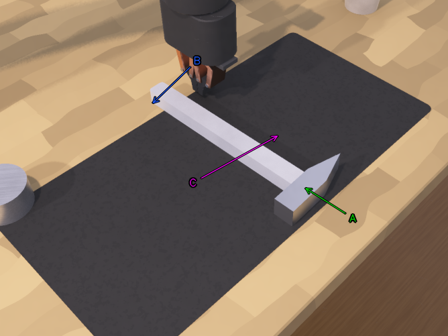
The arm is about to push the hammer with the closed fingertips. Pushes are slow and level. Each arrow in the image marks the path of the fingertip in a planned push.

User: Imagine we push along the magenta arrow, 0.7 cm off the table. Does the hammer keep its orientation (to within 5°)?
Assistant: No
